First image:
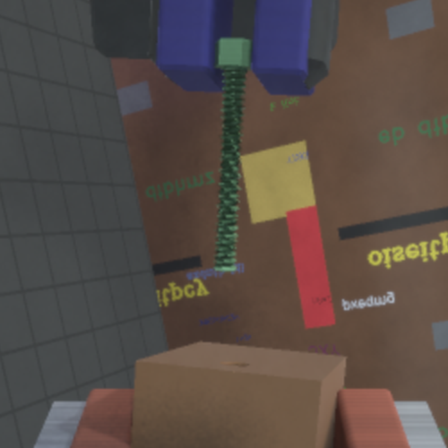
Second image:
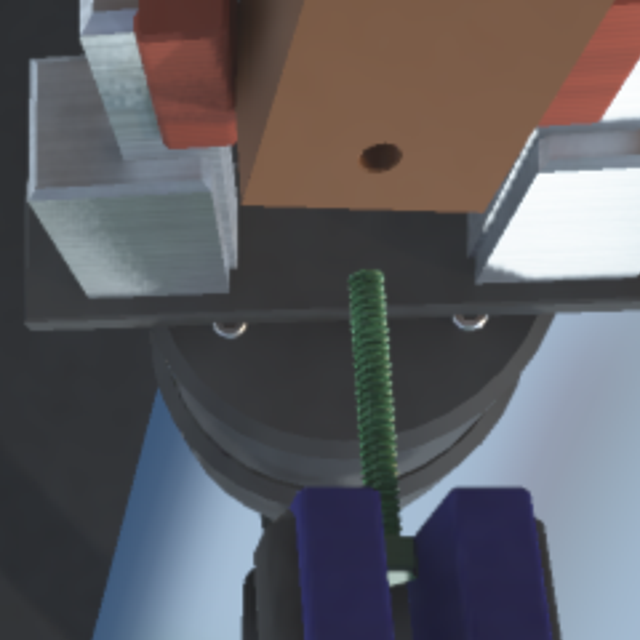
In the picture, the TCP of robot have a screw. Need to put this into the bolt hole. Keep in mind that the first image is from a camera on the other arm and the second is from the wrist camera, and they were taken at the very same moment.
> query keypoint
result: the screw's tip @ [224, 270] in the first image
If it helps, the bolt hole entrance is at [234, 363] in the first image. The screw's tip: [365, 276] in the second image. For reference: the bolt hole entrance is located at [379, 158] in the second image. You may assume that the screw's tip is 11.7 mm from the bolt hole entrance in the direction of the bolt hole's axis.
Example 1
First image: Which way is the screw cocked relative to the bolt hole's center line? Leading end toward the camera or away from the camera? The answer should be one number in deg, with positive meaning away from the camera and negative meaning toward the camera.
5
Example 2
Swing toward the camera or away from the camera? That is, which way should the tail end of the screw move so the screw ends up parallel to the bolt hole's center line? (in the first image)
away
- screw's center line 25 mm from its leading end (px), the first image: [235, 55]
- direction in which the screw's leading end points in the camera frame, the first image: [-0.06, 0.96, 0.26]
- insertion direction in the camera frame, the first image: [-0.08, 0.98, 0.17]
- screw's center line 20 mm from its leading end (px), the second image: [381, 499]
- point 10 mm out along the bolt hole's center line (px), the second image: [390, 254]
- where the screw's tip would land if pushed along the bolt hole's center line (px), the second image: [353, 164]
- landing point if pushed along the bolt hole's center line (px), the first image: [217, 362]
